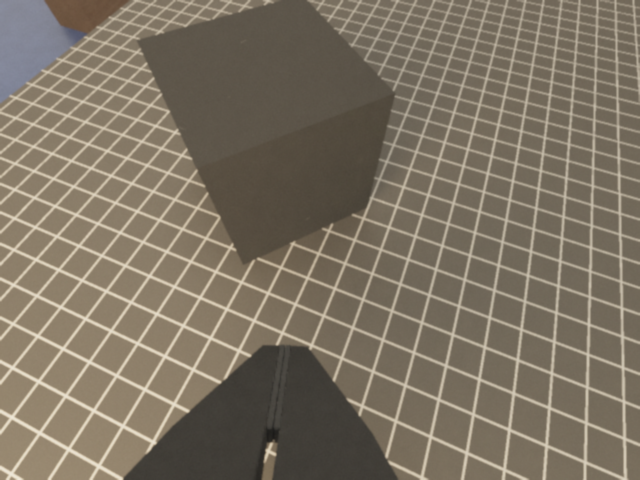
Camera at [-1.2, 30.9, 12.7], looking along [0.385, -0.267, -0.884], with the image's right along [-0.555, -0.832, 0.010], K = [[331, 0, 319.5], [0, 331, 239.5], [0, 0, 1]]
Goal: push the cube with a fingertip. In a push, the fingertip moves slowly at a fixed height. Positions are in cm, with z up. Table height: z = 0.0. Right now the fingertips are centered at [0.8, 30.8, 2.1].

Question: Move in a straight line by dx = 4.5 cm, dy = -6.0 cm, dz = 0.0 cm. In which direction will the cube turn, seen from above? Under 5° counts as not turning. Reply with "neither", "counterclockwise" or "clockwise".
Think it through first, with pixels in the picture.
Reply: The push goes from [285, 351] to [356, 171].
In the picture, it goes mostly up.
The center of mass is at [270, 137]. Projected to the push's height, it's at [273, 154].
The push's line passes right of the center of mass.
Pushing up, right of the center of mass, turns it counterclockwise.
Answer: counterclockwise
